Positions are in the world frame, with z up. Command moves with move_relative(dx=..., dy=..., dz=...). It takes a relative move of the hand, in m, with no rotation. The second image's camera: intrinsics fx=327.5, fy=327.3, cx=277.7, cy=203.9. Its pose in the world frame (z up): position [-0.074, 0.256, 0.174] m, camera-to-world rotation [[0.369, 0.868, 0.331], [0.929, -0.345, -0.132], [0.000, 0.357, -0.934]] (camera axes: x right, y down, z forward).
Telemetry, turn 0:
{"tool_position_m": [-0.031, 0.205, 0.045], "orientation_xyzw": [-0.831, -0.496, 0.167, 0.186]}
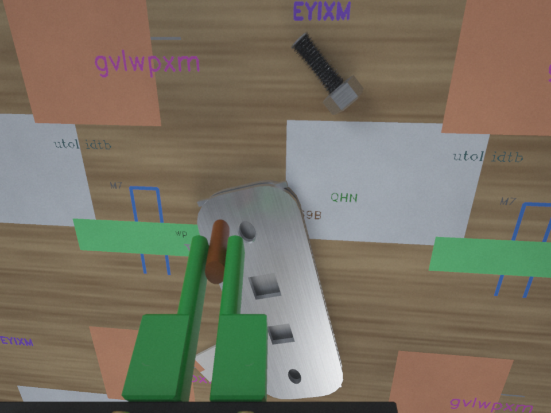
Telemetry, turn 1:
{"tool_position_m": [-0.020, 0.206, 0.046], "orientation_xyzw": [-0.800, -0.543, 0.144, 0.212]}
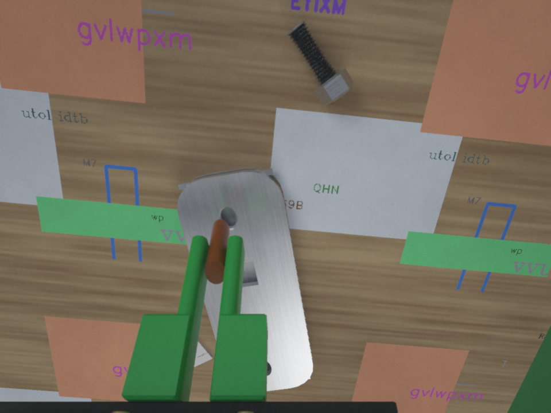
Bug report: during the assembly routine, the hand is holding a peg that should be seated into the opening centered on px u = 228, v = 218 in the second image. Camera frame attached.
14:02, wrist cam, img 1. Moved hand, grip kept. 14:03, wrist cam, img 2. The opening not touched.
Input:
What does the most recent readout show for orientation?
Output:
[-0.800, -0.543, 0.144, 0.212]
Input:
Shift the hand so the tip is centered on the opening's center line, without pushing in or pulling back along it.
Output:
move_relative(dx=0.003, dy=0.000, dz=0.000)
